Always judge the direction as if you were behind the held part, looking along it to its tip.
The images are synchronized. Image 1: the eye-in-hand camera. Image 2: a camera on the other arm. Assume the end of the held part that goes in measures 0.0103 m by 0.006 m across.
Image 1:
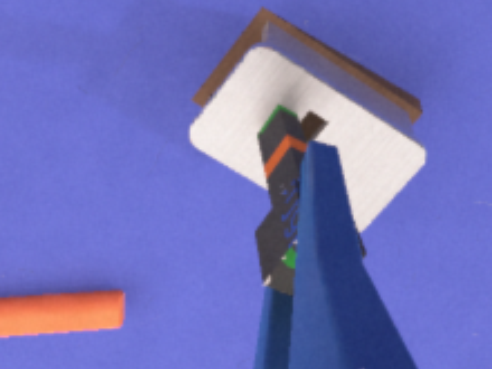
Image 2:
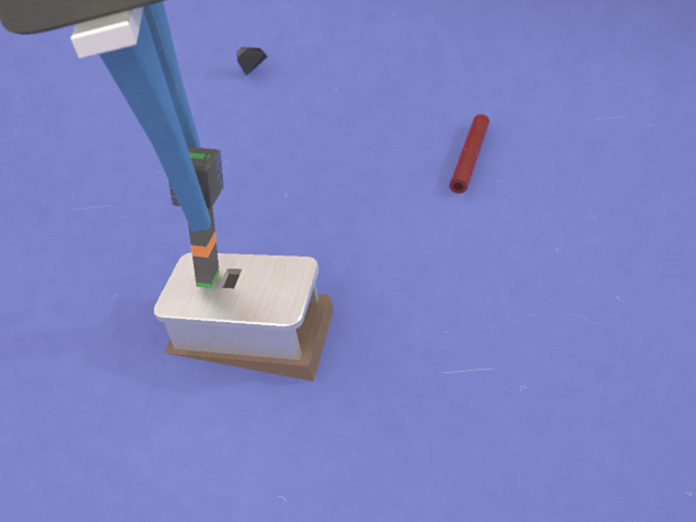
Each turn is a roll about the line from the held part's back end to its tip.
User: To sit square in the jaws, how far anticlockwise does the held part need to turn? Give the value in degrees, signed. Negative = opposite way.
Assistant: +18
